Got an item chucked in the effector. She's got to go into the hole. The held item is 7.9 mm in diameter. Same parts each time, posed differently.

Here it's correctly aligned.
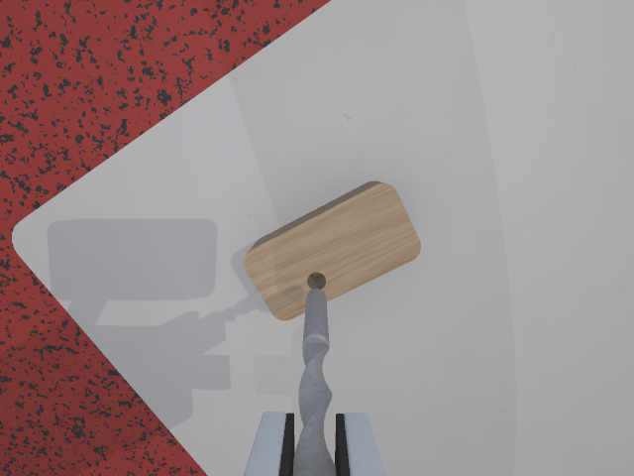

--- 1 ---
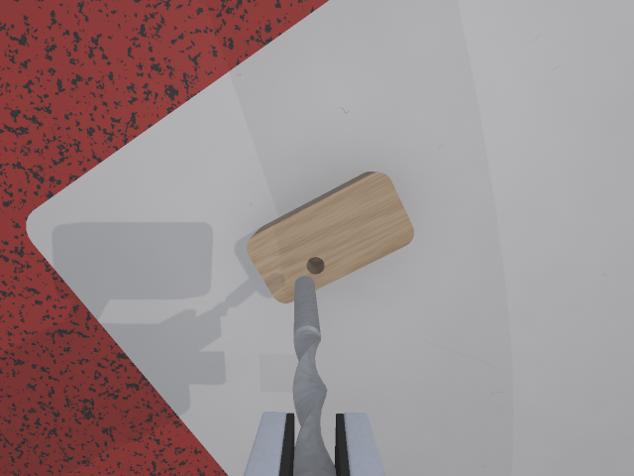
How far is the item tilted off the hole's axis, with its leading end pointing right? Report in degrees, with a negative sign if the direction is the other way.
-4
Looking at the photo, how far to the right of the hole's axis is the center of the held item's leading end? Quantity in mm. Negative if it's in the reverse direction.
-4.2
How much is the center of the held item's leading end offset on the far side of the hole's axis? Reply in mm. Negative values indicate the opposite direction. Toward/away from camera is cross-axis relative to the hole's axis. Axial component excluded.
-1.0
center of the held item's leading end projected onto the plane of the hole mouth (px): (306, 263)
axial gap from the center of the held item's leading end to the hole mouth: 28.0 mm

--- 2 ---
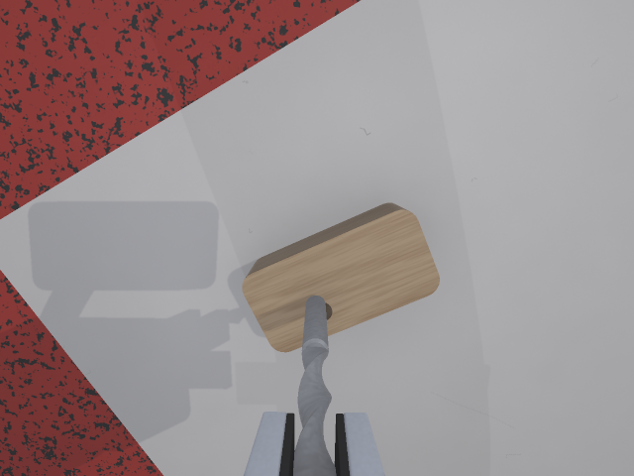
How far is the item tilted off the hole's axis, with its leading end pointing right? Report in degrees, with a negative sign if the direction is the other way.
0
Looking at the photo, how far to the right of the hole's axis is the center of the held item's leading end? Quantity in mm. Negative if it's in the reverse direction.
-2.4
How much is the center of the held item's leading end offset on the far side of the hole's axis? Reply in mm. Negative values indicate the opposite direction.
-4.3
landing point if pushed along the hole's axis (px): (315, 302)
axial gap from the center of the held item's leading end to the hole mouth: 1.8 mm

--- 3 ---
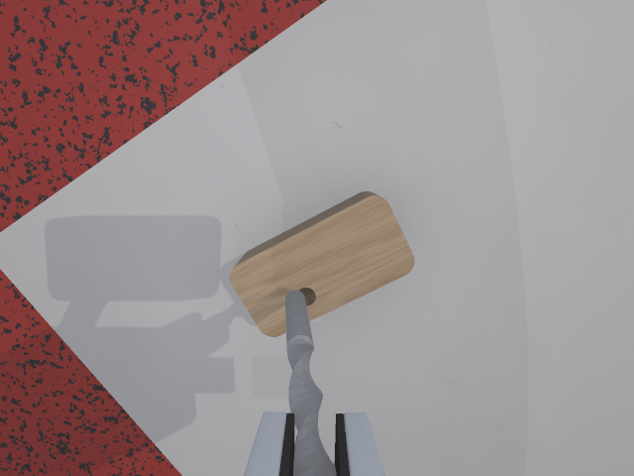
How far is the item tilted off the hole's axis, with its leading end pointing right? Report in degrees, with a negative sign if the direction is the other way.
-6
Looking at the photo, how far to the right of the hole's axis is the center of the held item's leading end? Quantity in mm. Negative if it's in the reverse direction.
-4.4
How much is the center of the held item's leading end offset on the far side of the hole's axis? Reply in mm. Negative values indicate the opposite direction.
-3.5
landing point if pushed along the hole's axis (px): (296, 287)
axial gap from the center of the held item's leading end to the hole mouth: 11.6 mm

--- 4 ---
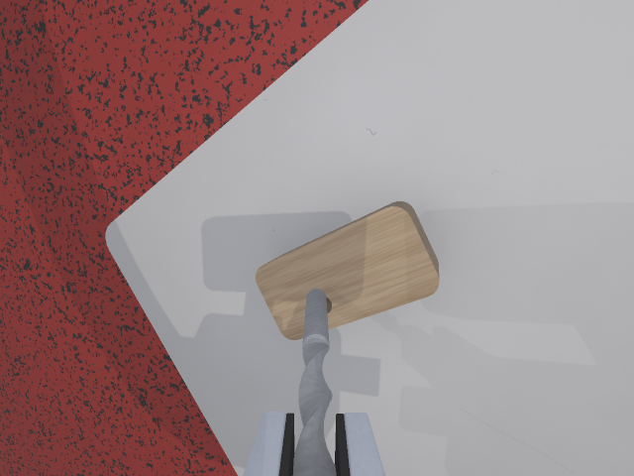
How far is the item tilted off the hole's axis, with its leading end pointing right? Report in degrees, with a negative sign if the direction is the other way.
-20
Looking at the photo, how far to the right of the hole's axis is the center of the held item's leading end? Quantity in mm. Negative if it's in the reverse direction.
+0.8
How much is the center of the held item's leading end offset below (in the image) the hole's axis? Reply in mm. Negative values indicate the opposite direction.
-7.5
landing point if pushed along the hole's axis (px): (324, 288)
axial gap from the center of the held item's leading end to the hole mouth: 10.0 mm

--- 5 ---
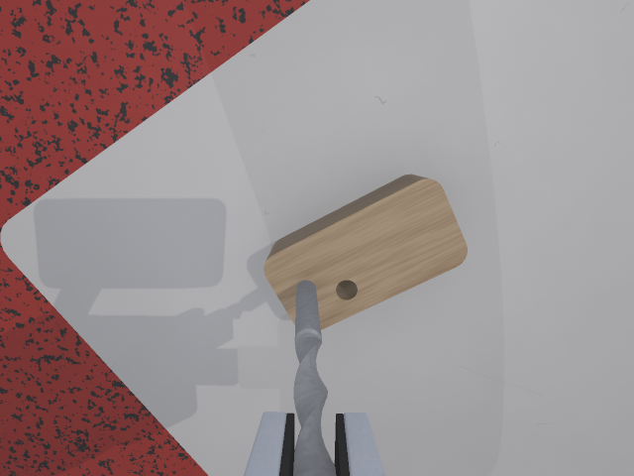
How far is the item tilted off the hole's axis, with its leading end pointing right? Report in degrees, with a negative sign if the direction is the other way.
-3
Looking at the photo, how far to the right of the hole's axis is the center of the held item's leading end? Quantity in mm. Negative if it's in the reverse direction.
-16.1
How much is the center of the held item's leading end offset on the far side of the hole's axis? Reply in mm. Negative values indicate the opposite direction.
-1.9
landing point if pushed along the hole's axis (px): (306, 288)
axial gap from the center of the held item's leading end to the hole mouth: 0.7 mm

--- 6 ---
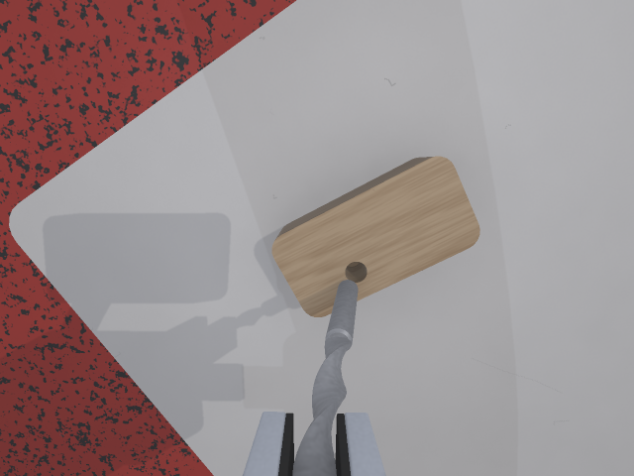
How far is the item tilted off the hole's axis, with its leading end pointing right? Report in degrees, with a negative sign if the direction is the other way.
+9
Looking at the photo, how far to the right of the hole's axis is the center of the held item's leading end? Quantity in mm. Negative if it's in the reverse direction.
-4.6
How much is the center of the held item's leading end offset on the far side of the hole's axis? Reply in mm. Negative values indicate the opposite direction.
+5.5
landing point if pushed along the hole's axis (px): (348, 287)
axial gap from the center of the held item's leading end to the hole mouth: 0.7 mm

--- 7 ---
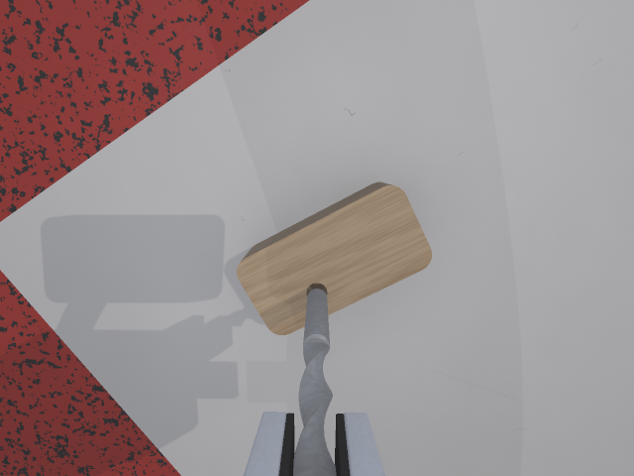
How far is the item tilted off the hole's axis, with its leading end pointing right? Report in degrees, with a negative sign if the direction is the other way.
0
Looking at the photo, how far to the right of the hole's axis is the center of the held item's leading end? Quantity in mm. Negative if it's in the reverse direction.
+0.2
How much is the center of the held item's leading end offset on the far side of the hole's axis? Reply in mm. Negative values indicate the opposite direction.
+0.1
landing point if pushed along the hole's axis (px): (317, 292)
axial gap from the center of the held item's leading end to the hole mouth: 4.5 mm
